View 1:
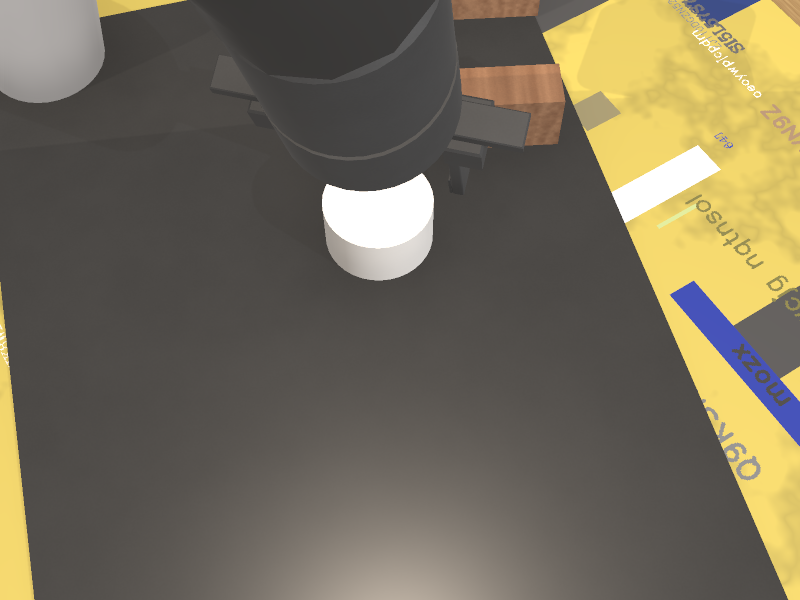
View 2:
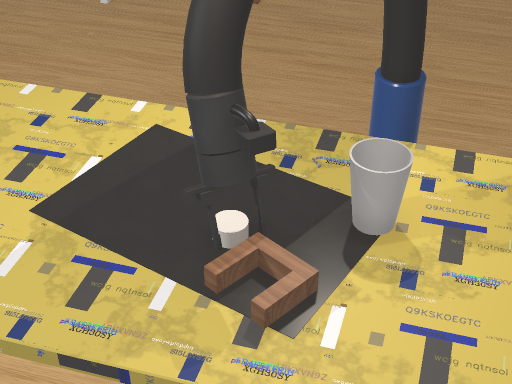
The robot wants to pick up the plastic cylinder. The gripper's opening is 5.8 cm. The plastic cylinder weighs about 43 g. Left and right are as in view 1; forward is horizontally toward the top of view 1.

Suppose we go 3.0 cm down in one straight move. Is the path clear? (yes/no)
no
